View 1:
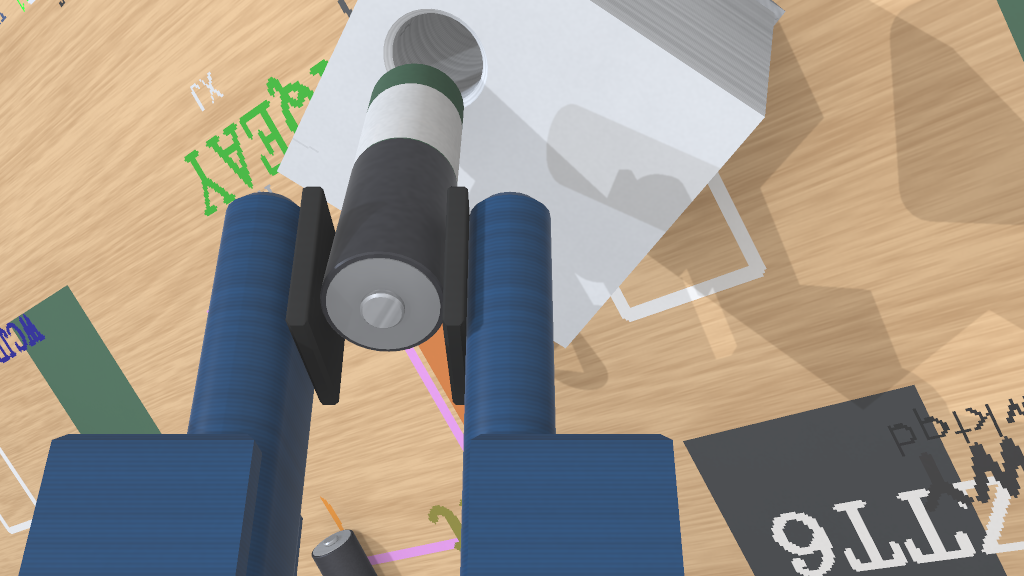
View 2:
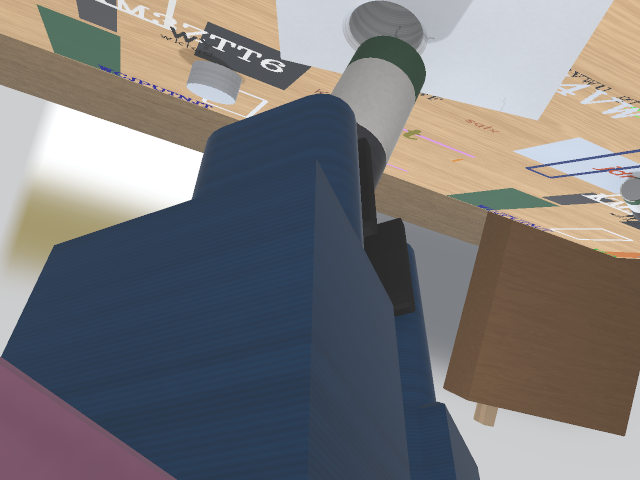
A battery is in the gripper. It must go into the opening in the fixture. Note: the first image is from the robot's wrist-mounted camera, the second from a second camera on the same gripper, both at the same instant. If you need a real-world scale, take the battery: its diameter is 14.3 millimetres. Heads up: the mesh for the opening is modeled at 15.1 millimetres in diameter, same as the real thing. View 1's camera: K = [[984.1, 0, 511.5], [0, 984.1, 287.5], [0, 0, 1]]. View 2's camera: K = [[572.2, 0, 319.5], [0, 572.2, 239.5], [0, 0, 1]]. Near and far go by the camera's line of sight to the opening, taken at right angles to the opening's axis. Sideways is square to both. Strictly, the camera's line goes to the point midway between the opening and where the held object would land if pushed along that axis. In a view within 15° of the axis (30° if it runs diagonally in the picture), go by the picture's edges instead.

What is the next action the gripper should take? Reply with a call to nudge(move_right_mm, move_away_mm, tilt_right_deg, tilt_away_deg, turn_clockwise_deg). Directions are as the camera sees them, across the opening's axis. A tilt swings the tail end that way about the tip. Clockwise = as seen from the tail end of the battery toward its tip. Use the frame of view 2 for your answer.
nudge(-2.9, 1.8, 8, 12, 0)
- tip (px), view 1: (417, 106)
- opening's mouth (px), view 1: (435, 62)
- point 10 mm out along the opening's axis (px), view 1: (414, 88)
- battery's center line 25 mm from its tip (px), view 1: (402, 190)
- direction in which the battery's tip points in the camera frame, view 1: [0.00, -0.60, 0.80]
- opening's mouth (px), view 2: (384, 34)
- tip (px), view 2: (389, 68)
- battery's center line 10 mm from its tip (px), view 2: (372, 100)
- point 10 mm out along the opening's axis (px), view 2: (372, 74)
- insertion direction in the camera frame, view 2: [0.28, -0.89, 0.36]
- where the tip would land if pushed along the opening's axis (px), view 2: (400, 32)
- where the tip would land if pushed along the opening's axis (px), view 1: (435, 82)
